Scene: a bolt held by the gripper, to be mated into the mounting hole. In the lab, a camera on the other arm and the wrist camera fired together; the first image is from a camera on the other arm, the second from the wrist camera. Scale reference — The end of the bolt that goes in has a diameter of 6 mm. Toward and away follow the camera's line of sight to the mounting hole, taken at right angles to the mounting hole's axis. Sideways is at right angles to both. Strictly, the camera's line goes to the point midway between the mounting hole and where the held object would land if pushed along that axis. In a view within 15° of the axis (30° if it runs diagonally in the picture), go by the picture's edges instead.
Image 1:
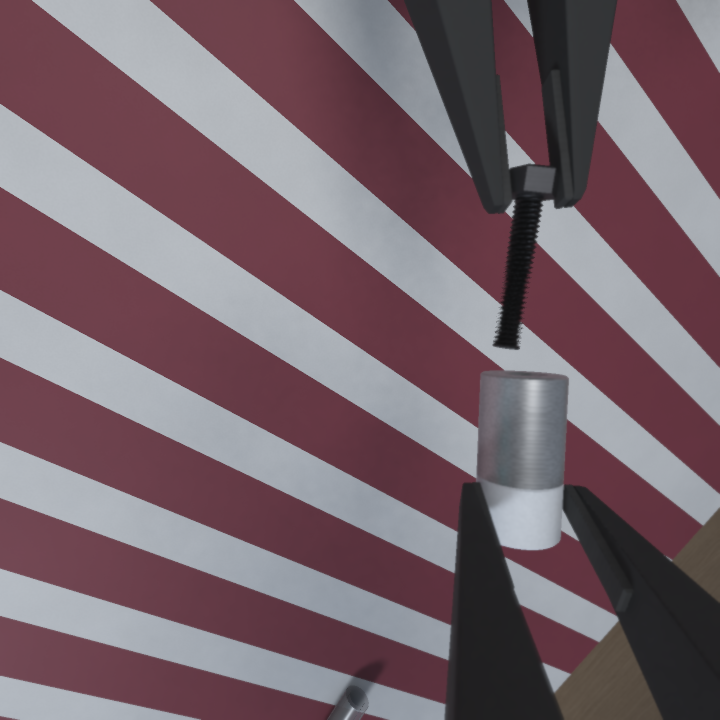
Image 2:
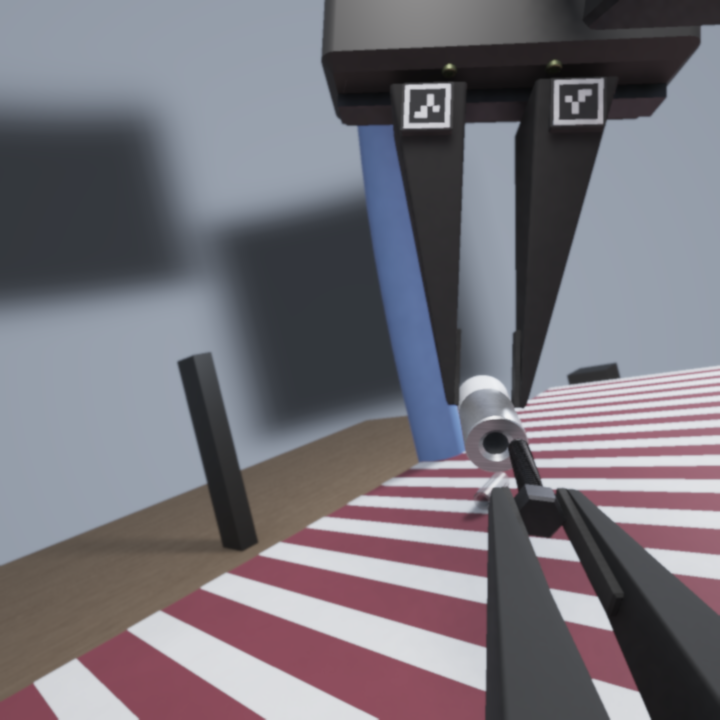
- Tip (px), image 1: (505, 347)
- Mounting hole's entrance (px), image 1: (523, 373)
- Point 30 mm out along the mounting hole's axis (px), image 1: (529, 237)
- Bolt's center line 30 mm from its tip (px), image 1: (528, 204)
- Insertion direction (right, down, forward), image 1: [-0.02, 1.00, 0.06]
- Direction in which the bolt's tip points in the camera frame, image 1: [-0.11, 0.98, 0.15]
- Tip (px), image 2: (518, 448)
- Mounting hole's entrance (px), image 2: (496, 445)
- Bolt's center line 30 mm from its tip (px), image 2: (534, 501)
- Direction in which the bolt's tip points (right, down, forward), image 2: [0.21, -0.22, 0.95]
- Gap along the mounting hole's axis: 6 mm
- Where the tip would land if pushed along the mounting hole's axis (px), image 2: (514, 438)
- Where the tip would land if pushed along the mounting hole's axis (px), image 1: (504, 374)

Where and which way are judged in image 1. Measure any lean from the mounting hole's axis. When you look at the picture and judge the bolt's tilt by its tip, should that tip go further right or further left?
The tip should go further right.

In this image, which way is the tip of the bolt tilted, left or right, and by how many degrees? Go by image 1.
Left, 6 degrees

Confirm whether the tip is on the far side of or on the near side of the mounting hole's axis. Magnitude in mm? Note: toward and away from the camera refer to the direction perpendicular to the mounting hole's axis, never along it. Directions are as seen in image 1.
Near side, 4 mm

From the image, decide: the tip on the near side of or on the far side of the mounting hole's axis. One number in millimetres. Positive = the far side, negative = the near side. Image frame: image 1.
-4

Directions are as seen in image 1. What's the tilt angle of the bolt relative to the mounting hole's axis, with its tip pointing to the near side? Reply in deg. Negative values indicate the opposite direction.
-3

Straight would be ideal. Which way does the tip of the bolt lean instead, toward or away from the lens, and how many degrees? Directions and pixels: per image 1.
Away from the lens, 3°

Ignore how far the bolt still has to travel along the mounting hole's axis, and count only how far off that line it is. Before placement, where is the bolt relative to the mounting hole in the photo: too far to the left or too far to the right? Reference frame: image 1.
It's too far to the left.

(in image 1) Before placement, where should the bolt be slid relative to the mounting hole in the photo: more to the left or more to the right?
It should be slid more to the right.
